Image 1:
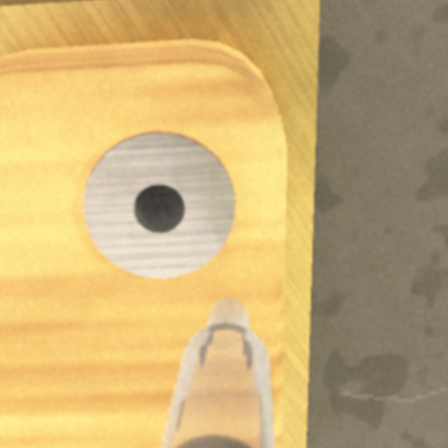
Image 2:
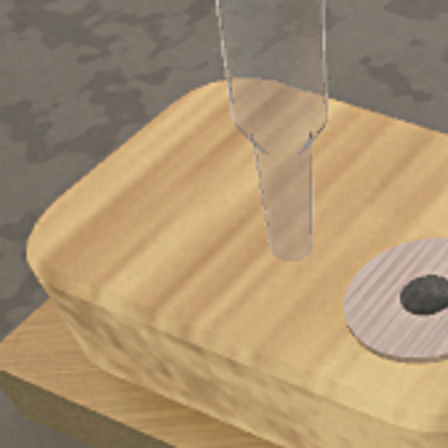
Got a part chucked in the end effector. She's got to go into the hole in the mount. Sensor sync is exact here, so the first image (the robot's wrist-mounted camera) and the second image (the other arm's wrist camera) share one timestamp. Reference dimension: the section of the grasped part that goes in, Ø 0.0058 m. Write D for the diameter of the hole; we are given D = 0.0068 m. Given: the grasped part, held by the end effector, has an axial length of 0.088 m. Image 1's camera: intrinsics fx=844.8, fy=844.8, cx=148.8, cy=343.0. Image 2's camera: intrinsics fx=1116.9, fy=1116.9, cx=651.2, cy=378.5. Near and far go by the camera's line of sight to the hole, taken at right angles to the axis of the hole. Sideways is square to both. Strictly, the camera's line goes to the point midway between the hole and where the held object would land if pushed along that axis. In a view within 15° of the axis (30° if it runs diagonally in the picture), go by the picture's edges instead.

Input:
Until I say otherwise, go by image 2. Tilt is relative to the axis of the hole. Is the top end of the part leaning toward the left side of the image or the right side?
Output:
Right side
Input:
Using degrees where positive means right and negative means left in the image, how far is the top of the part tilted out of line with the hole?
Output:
11°
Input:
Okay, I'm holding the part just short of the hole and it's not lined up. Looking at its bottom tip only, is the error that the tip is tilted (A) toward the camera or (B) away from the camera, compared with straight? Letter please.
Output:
B
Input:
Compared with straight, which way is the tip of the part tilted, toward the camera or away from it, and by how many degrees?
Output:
Away from the camera, 6°
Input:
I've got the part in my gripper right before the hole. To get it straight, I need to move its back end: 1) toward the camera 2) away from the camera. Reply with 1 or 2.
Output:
2
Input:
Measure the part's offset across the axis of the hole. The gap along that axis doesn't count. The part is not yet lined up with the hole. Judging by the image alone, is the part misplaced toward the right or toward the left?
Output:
Toward the left
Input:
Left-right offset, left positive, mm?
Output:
13.0 mm
